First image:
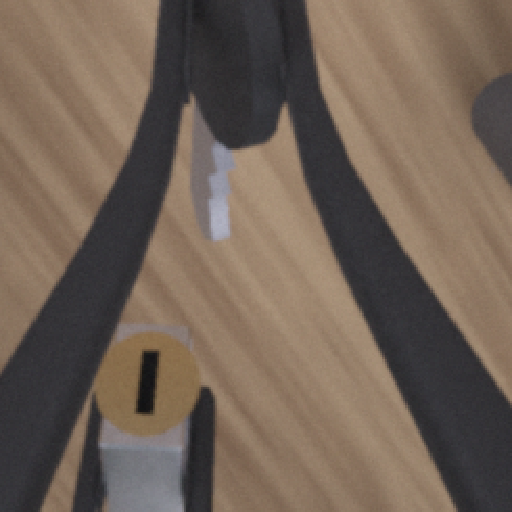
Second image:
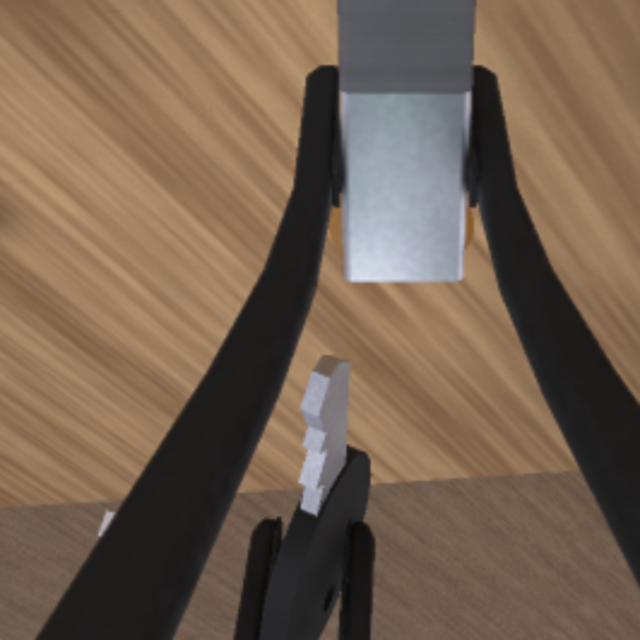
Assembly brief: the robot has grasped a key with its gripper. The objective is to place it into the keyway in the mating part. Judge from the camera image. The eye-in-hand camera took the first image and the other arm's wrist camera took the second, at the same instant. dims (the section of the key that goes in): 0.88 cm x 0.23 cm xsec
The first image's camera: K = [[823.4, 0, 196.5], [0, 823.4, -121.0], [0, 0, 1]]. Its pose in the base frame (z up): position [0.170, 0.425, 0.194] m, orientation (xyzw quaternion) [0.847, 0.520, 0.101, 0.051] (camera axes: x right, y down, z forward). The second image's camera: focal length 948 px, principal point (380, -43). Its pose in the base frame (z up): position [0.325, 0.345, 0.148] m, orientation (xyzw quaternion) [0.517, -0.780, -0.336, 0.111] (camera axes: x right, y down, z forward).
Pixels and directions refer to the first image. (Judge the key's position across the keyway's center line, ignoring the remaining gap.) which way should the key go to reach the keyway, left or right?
left
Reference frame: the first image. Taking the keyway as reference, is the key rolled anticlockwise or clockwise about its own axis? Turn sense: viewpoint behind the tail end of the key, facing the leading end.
Anticlockwise
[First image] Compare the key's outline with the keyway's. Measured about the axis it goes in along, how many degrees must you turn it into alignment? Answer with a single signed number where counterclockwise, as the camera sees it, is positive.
-23 degrees
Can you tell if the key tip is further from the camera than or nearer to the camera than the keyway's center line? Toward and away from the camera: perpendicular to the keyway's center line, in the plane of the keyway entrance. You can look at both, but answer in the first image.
Further
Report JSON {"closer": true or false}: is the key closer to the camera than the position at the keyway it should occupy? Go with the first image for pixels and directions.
{"closer": false}
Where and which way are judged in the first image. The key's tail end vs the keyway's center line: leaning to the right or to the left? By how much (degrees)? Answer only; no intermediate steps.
Right, 3°
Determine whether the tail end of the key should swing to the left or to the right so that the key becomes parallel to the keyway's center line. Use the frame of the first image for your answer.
Left
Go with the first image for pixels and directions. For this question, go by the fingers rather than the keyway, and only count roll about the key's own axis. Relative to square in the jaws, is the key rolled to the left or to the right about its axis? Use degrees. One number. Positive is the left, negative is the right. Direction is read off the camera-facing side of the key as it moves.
-21
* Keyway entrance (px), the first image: (147, 381)
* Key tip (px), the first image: (208, 228)
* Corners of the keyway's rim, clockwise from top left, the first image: (142, 349), (160, 350), (153, 415), (134, 414)
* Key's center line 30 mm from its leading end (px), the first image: (220, 49)
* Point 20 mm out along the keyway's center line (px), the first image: (141, 287)
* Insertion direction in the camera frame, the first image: [0.01, 0.89, 0.46]
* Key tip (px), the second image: (326, 366)
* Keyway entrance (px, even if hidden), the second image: (401, 221)
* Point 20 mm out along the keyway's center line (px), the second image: (399, 367)
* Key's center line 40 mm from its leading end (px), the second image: (318, 589)
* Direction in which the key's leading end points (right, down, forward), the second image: [0.05, -0.92, -0.40]
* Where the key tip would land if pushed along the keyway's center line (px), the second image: (320, 189)
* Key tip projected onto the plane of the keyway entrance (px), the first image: (209, 349)
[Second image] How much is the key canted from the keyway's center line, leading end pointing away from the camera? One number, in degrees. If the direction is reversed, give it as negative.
0
